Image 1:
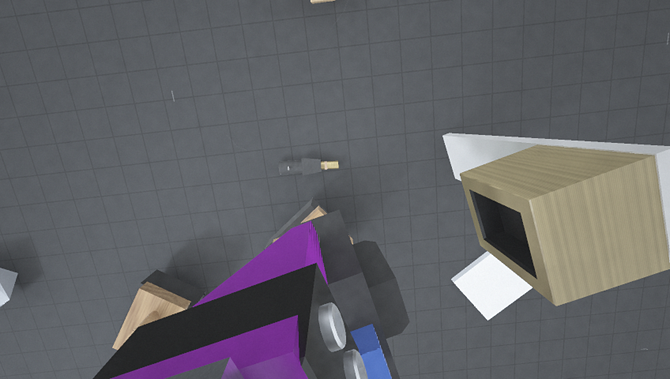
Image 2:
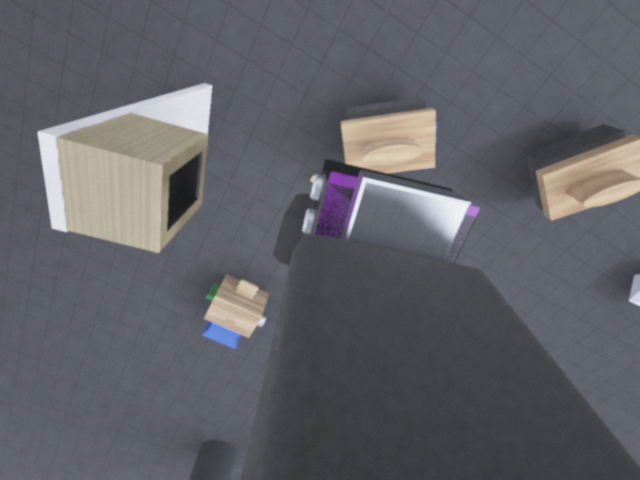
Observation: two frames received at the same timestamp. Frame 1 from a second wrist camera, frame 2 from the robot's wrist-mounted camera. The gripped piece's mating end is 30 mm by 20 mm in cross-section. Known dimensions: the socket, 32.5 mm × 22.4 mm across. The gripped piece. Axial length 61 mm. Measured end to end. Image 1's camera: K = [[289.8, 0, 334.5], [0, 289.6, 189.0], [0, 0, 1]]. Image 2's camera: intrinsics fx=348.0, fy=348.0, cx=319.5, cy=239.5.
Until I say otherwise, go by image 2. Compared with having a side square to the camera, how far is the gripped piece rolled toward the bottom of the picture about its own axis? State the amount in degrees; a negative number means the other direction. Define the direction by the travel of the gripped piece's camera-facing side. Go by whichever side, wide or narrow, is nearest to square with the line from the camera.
24

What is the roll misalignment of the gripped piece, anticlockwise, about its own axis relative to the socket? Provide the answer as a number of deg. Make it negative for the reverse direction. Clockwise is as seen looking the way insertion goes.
-4

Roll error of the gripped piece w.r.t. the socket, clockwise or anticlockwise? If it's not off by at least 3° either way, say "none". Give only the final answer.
clockwise

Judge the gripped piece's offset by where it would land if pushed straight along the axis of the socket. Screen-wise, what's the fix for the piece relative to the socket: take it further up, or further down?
Take it further up on the screen.

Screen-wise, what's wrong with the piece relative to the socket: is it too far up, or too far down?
It's too far down on the screen.

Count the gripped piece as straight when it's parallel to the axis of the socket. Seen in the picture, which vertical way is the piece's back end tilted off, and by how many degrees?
Down, 4°

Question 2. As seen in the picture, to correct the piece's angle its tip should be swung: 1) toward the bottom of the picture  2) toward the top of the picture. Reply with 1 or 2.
1

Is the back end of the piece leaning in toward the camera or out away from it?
toward

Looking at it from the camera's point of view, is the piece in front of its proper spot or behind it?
front

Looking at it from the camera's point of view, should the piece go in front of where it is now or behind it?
behind

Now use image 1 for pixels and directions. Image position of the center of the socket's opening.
[498, 228]

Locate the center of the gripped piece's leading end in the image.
[391, 277]

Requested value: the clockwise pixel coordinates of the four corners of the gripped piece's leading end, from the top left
[375, 241], [395, 277], [409, 321], [387, 278]

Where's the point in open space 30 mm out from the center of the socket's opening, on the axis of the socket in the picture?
[422, 255]

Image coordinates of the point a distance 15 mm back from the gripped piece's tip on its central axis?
[352, 292]

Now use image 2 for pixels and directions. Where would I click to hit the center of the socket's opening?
[185, 188]

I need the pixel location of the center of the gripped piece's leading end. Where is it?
[285, 222]

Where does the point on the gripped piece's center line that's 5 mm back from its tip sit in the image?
[296, 226]

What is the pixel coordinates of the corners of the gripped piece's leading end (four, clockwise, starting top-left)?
[296, 194], [286, 228], [272, 254], [283, 215]

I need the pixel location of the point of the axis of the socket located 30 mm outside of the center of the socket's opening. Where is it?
[255, 207]

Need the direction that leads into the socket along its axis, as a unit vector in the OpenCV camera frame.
[-0.97, -0.25, -0.07]

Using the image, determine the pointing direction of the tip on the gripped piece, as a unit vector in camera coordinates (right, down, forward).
[-0.95, -0.31, -0.02]

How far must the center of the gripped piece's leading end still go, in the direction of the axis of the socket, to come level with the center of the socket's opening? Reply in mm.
44.4 mm

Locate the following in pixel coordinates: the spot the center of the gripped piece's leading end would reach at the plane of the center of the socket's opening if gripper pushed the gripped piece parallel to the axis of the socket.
[178, 195]

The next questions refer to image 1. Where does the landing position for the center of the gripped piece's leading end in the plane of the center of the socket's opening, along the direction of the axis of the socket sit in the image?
[510, 236]

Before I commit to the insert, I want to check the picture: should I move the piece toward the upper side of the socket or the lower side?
Move it toward the upper side in the picture.

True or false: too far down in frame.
True

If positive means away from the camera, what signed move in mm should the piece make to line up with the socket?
+6.3 mm
